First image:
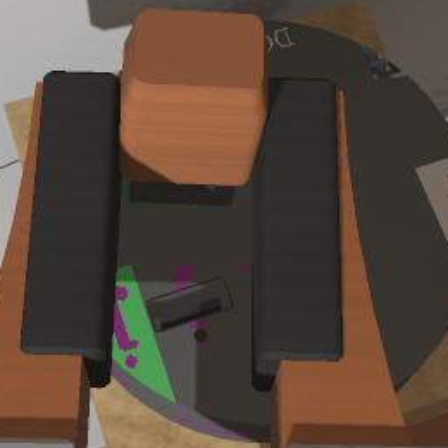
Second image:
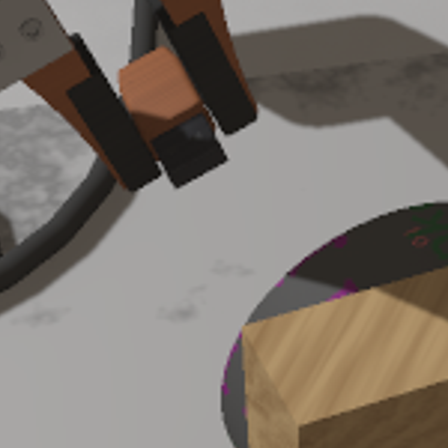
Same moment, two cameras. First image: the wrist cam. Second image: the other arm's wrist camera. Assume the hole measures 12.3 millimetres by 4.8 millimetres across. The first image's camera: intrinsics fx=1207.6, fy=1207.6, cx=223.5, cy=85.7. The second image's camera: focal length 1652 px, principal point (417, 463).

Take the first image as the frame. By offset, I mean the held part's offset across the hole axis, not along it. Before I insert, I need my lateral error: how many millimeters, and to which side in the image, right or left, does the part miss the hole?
2 mm, left
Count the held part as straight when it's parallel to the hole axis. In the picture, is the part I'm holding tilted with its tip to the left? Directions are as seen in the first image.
Yes
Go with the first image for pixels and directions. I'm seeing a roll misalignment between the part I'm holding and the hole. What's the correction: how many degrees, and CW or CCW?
20° CCW
